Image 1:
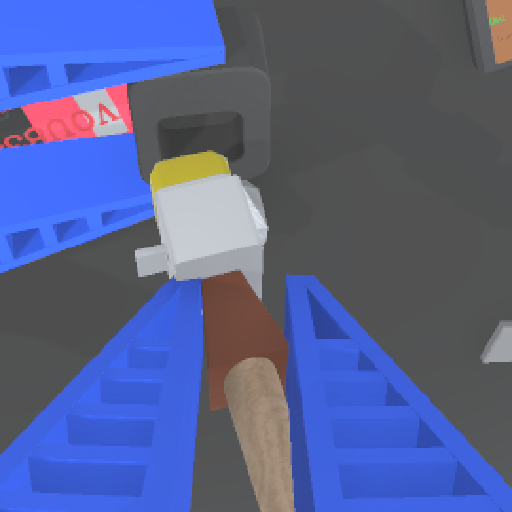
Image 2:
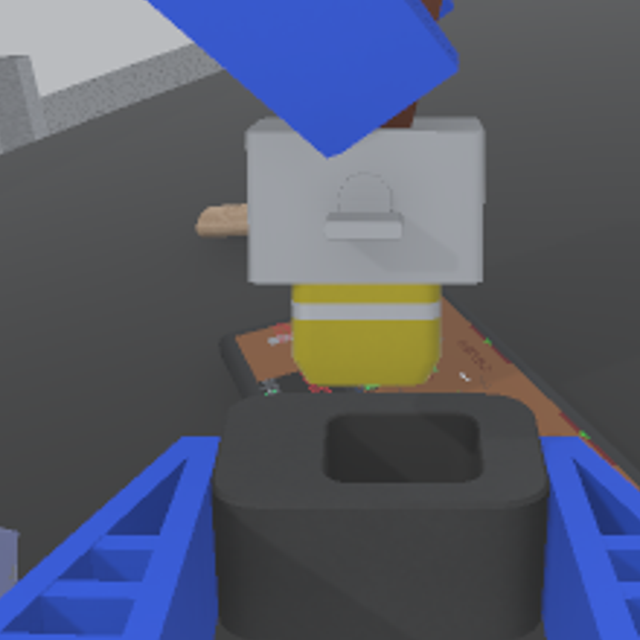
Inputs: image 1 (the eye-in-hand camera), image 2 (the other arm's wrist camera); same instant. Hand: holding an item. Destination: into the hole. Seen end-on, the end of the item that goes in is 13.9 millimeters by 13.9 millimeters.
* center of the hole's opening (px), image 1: (201, 141)
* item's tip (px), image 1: (186, 175)
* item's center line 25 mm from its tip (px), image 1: (222, 292)
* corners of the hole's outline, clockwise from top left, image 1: (155, 119), (242, 110), (243, 161), (162, 170)
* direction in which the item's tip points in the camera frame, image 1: [-0.28, -0.80, 0.52]
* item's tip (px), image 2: (368, 369)
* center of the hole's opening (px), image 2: (402, 445)
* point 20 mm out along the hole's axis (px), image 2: (403, 262)
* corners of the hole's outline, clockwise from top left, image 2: (328, 412), (474, 412), (484, 481), (322, 481)
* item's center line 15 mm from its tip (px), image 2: (367, 217)
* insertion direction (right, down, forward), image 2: [0.00, 0.92, 0.39]
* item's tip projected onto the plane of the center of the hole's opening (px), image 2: (368, 461)
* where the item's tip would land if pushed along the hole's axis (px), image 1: (181, 131)

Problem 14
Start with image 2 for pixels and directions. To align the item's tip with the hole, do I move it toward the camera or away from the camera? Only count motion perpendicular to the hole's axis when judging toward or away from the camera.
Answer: away

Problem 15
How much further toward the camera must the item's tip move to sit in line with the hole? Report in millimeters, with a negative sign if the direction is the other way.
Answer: -3

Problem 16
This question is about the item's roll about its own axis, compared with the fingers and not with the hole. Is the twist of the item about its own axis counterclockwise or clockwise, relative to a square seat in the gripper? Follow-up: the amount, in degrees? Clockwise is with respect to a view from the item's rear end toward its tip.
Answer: 0.1° counterclockwise

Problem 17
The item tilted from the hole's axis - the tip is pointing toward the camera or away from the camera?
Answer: toward

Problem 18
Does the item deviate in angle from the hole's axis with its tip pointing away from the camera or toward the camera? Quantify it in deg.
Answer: 8.9° toward

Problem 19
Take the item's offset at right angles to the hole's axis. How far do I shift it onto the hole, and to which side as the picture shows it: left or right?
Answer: 3 mm to the right

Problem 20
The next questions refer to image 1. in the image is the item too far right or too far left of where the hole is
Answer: too far left

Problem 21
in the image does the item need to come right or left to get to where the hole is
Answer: right
